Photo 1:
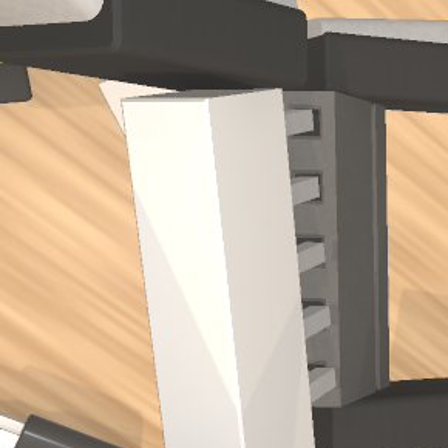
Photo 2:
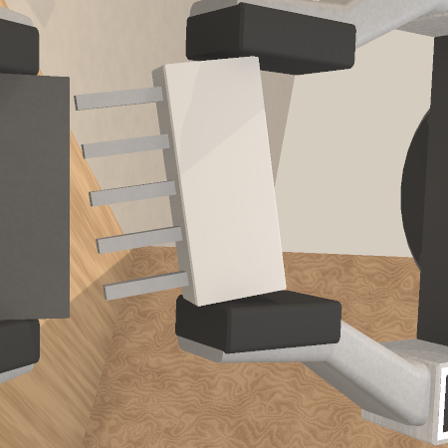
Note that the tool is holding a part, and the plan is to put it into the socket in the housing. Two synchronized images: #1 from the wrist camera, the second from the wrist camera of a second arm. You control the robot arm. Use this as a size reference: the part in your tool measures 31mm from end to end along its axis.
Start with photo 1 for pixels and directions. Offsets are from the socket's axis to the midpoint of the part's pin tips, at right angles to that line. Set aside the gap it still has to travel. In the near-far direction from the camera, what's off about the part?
It's too near the camera.
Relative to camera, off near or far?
Near
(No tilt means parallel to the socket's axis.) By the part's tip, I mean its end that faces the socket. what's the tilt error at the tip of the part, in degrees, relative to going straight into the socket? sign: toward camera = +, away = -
+6°
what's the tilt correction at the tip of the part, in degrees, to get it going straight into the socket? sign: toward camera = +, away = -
-6°
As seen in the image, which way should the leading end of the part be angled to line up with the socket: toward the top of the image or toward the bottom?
bottom
